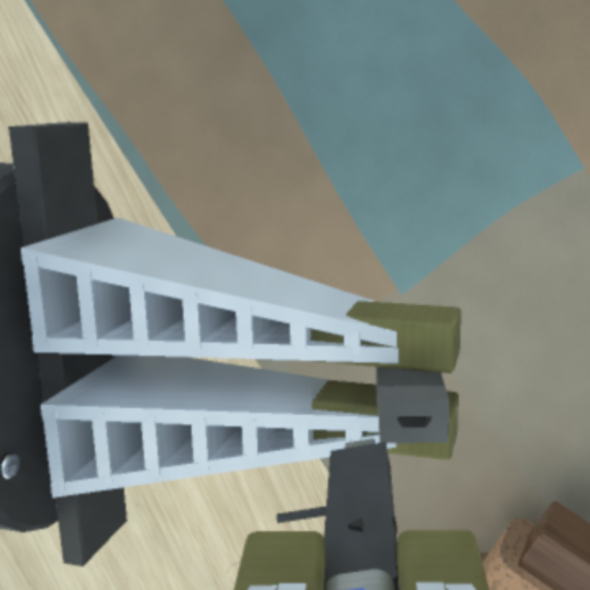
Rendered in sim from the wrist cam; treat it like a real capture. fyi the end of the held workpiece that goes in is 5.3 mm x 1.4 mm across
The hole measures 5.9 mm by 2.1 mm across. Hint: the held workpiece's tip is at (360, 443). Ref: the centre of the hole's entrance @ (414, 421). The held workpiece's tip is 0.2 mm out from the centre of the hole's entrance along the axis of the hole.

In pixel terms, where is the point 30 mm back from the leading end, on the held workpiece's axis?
(361, 554)

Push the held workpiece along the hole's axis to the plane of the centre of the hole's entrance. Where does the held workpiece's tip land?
(360, 443)

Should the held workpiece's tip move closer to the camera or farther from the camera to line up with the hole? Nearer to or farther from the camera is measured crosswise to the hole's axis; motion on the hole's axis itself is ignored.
closer

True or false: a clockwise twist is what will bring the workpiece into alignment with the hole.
True

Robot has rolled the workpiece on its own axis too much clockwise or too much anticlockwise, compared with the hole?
anticlockwise
